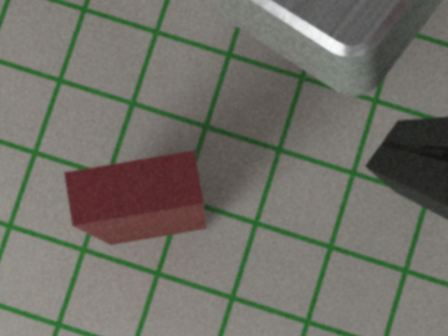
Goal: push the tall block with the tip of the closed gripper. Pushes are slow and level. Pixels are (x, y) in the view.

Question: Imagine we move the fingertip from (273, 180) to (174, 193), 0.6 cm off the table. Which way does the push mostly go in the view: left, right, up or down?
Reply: left

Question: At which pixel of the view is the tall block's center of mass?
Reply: (146, 204)

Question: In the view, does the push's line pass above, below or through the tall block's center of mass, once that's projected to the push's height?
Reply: Above it

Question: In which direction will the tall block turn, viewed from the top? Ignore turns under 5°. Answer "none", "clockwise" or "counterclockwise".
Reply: counterclockwise
